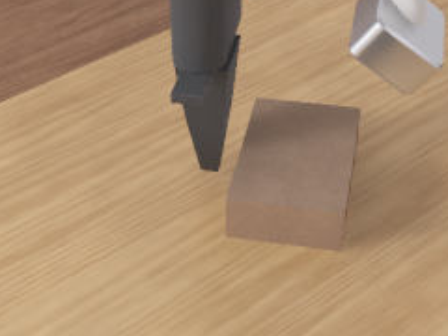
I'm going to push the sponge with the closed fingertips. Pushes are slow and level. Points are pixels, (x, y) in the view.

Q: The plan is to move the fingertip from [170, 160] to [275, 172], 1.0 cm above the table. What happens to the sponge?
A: It slides along with almost no turn.

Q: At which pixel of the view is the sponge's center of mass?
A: [296, 169]

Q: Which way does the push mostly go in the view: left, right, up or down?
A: right
